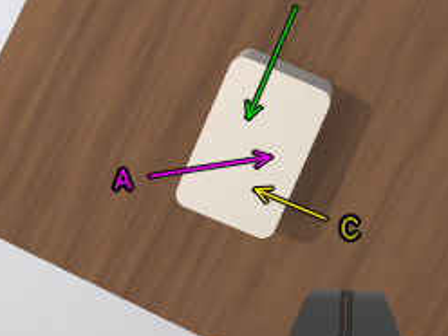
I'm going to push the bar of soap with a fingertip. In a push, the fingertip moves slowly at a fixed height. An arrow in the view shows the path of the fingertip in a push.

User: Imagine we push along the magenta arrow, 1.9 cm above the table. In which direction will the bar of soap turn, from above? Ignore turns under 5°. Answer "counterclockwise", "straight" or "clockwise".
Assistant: counterclockwise
